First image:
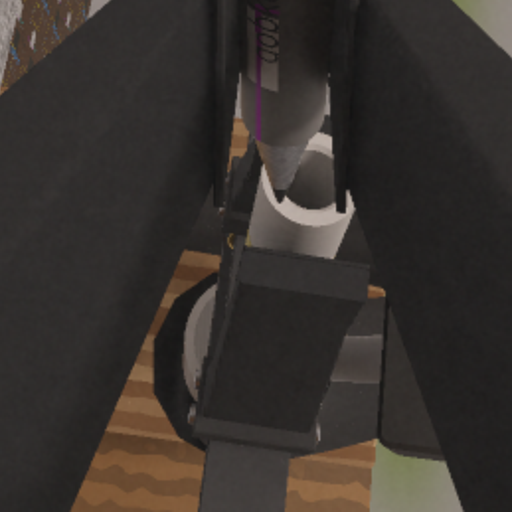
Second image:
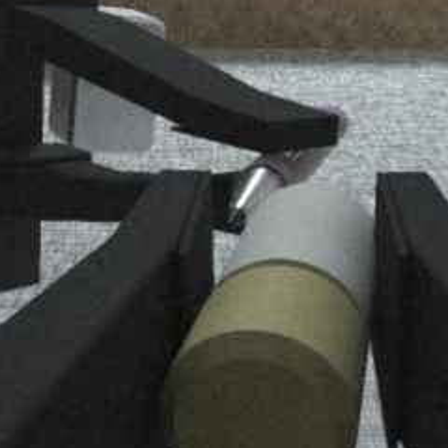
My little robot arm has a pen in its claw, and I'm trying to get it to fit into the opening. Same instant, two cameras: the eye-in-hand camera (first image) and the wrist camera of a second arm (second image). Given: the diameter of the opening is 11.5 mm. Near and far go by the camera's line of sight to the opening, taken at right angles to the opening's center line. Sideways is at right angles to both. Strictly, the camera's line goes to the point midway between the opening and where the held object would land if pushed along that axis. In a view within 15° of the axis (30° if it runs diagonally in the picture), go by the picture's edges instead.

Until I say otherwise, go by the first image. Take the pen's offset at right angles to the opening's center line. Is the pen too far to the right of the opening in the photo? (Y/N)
N
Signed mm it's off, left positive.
4 mm
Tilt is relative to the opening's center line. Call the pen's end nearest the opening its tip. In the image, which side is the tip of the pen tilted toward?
Right
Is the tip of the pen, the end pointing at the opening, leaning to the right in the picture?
Yes
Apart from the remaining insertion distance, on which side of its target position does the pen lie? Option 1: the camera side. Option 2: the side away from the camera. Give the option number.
1
